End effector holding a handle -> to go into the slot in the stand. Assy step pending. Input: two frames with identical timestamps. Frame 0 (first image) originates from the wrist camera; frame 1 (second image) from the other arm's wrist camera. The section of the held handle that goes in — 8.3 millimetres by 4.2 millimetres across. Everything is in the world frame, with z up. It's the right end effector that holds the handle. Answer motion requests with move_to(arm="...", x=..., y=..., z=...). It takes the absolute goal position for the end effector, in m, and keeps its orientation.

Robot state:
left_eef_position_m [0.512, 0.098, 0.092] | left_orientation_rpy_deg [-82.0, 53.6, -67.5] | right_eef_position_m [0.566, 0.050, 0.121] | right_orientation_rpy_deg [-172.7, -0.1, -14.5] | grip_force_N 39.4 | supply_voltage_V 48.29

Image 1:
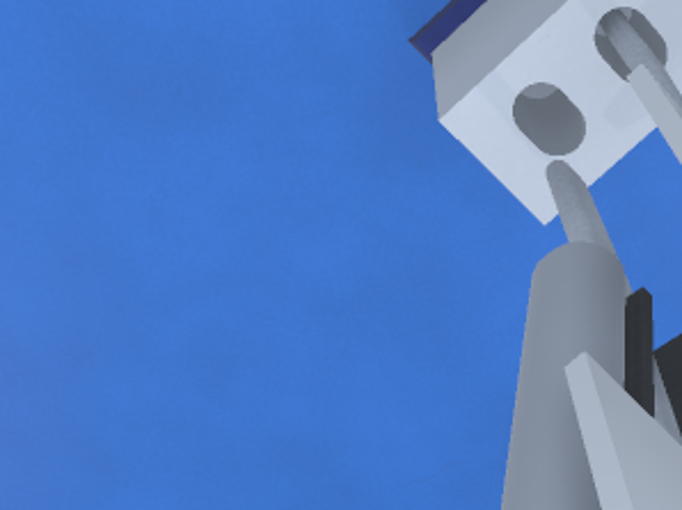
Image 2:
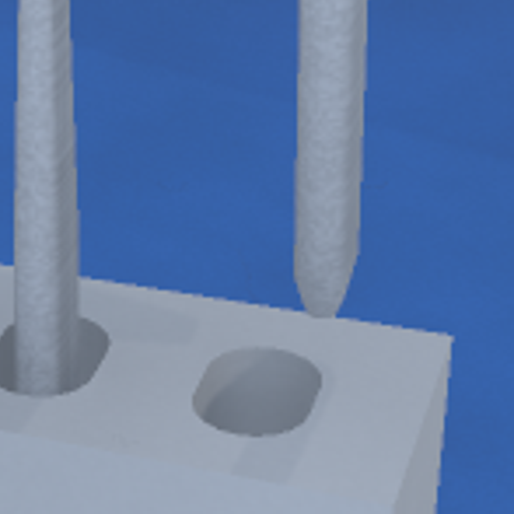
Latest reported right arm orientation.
[-172.7, -0.1, -14.5]
